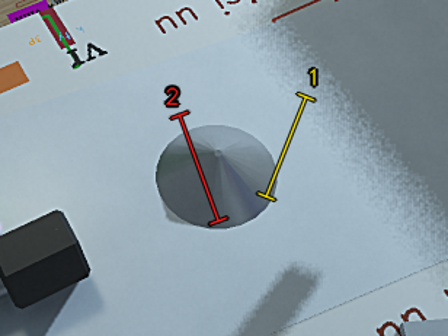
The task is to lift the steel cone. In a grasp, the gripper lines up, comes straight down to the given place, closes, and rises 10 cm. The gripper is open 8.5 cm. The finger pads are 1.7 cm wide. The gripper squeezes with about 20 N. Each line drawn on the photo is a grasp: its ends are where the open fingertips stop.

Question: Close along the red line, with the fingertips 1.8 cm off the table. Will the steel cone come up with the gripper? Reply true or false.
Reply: false
